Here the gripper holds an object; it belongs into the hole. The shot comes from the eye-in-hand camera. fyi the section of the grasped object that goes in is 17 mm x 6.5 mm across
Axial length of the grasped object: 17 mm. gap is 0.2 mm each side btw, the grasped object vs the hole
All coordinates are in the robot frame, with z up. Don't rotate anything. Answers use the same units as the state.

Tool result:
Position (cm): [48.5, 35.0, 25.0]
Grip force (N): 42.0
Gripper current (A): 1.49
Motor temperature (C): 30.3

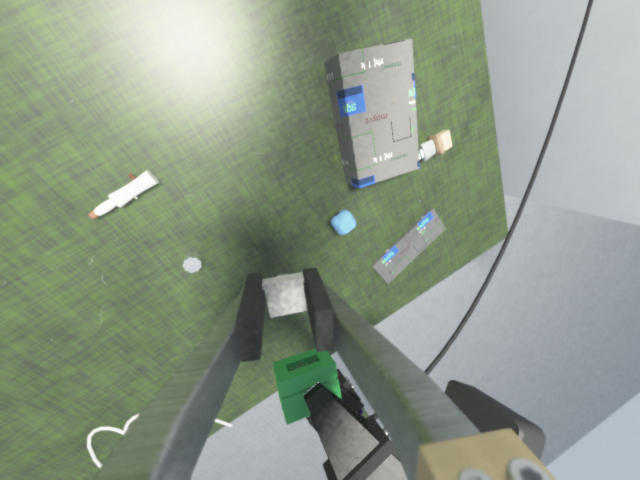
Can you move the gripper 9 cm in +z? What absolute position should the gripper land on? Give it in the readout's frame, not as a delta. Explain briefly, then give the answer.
Now at [48.5, 35.0, 25.0]
Move by [0.0, 0.0, 9.0]
x: 48.5 + 0.0 = 48.5
y: 35.0 + 0.0 = 35.0
z: 25.0 + 9.0 = 34.0
Answer: [48.5, 35.0, 34.0]
